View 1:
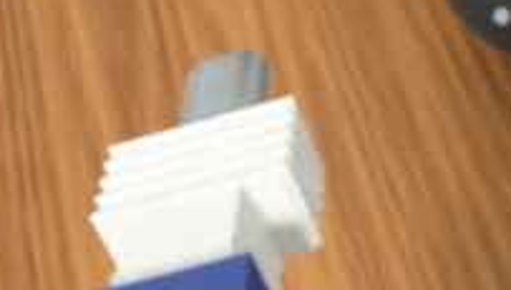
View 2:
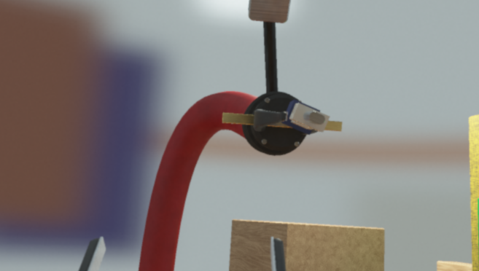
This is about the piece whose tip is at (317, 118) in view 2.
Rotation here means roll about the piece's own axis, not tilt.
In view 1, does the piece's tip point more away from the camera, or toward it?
Away
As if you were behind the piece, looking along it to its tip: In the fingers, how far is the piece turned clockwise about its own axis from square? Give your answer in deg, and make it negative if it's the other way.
-19
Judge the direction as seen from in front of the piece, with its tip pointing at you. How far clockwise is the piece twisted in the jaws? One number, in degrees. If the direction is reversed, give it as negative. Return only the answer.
19
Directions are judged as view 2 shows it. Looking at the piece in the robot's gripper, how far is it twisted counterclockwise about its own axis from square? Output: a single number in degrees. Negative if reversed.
-19
